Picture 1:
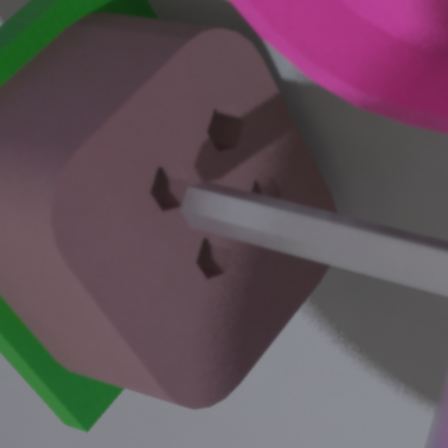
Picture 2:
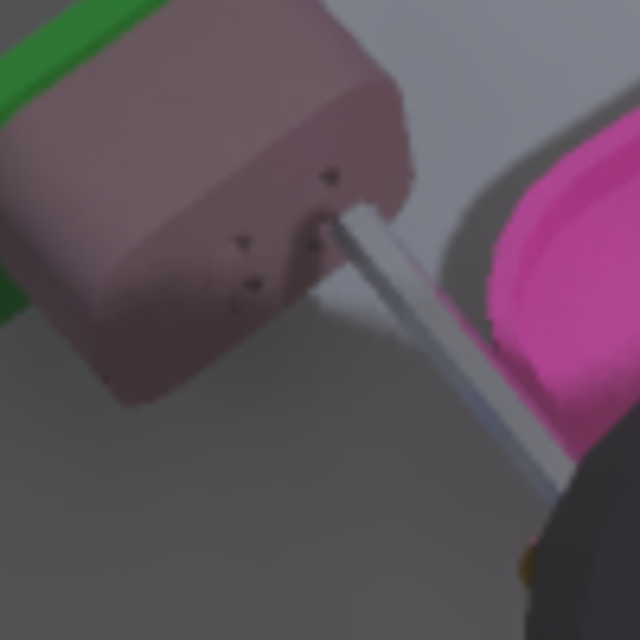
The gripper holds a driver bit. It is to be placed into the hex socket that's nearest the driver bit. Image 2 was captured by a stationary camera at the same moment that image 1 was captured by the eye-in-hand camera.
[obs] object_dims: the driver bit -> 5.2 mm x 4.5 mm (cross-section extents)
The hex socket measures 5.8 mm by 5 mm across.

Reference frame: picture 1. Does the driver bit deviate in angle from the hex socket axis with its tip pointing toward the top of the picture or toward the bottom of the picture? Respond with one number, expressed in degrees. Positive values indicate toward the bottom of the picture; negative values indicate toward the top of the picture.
-2
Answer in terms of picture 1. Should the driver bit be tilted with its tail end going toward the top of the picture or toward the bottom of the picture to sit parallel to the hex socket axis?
Up
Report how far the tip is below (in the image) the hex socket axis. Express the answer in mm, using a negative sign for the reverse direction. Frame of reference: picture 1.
1.2
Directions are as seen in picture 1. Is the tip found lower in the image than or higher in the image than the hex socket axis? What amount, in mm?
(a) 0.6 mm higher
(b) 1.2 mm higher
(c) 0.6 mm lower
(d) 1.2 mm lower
d
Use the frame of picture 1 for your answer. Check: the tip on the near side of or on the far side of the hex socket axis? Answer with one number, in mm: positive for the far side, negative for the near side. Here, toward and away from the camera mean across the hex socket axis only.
-0.9
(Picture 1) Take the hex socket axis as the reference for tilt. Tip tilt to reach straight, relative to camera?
2° away from the camera.
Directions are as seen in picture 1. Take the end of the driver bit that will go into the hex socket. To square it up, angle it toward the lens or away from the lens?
Away from the lens
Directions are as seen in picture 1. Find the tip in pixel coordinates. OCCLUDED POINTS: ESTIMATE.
(196, 203)
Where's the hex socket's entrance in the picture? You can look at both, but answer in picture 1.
(170, 186)
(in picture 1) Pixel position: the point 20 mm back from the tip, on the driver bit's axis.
(345, 242)
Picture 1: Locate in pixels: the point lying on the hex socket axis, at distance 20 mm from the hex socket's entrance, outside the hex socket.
(312, 217)
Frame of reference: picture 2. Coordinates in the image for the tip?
(349, 217)
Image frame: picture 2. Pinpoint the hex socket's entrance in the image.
(318, 188)
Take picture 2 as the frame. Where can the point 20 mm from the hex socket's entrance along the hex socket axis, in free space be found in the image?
(446, 330)
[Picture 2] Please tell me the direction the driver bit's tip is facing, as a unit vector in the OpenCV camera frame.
[-0.61, -0.72, 0.32]
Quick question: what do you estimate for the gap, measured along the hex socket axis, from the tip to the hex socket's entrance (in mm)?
5.0
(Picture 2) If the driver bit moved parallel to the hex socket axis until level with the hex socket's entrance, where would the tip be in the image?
(317, 182)
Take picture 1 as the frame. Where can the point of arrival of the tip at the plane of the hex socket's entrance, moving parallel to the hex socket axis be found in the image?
(162, 196)
